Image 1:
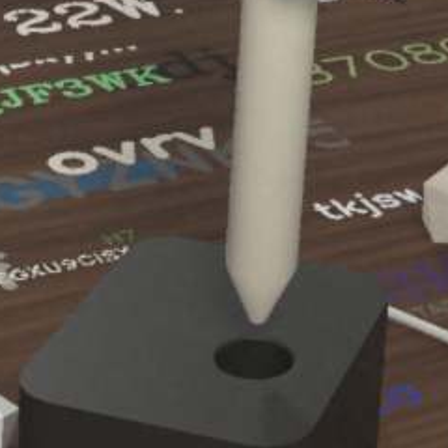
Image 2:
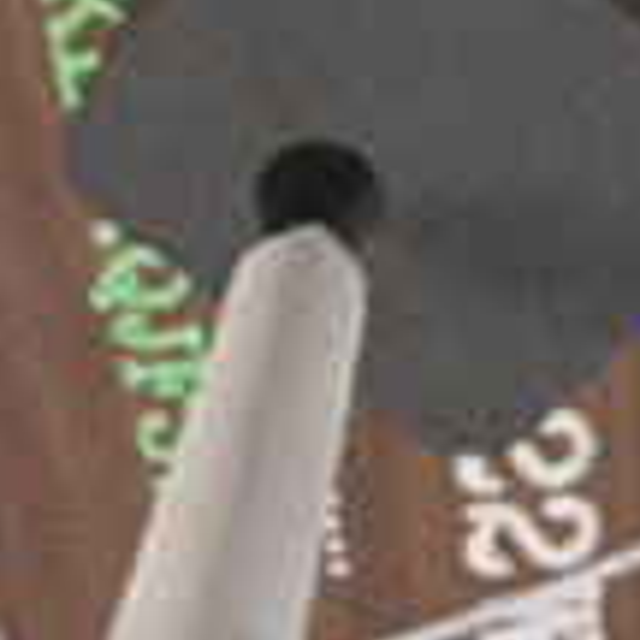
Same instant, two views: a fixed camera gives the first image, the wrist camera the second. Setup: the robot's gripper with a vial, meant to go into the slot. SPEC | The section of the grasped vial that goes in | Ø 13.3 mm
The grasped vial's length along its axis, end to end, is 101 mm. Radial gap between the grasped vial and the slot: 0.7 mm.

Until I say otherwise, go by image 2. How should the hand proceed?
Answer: Swing the vial's rear end 2° right, pivoting on its tip. Then guide it straight in.
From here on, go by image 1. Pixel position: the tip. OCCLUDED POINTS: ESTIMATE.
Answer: (257, 318)
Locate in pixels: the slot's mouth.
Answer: (254, 357)
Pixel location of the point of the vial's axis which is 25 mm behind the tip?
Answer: (265, 200)
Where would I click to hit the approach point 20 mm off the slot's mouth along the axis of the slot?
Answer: (259, 262)
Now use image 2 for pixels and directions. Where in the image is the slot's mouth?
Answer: (318, 202)
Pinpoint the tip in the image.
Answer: (312, 238)
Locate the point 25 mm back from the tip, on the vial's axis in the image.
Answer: (281, 364)
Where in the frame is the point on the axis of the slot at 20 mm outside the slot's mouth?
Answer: (304, 293)
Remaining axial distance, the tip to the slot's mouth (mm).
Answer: 8.2 mm
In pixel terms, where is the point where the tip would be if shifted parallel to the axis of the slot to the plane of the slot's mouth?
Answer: (318, 203)
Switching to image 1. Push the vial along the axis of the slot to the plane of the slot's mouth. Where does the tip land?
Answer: (255, 357)
